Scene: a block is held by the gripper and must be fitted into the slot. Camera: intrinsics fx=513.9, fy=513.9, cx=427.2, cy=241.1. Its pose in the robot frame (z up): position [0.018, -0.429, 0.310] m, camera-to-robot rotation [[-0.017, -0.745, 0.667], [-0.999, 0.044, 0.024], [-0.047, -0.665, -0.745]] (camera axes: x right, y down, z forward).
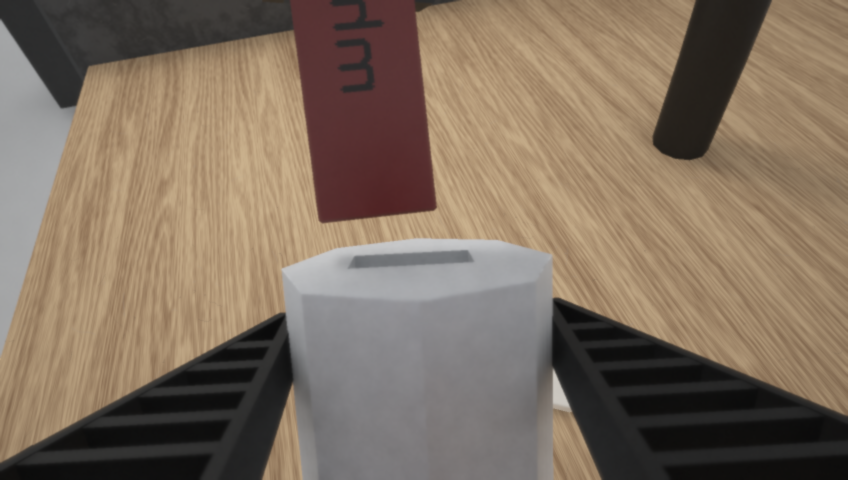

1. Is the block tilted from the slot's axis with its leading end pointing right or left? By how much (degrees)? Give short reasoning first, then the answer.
Leading end at [379, 216]
30 mm back along its center line: [356, 28]
If it were straight, that would be at [366, 22]
The difference has a component of 10.9 px left
At about 6.42 px/mm, that's 10.9 / 6.42 = 1.7 mm
Its back end leans asin(1.7 / 30) = 3° that way, so its leading end points right
Answer: right, 3°

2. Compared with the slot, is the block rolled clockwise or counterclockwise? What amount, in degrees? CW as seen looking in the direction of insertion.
counterclockwise, 3°

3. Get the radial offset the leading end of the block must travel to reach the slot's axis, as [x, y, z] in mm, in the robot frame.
[-2.1, -5.1, 1.7]

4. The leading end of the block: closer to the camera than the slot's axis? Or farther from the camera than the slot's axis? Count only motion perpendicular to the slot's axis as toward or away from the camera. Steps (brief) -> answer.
Leading end at [379, 216], slot at [411, 258]
Gap along the axis ≈ 6.8 mm
Pushed straight in, it lands at [381, 256]
Its miss has a component of 3.9 px farther from the camera
Scale that way ≈ 1.25 px/mm
Offset = 3.9 / 1.25 = 3.1 mm
Answer: farther

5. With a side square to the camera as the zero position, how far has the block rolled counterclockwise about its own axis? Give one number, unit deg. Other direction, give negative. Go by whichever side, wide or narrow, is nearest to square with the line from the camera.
-1

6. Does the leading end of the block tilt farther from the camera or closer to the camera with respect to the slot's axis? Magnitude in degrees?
closer, 6°

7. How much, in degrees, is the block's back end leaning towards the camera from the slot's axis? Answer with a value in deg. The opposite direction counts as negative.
-6

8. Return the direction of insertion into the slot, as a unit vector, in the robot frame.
[-0.61, 0.00, -0.79]

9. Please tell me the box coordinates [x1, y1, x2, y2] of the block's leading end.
[322, 210, 434, 223]

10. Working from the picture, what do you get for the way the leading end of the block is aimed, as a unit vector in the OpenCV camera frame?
[0.11, 0.99, 0.08]

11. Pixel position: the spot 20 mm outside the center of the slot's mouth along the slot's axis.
[404, 132]
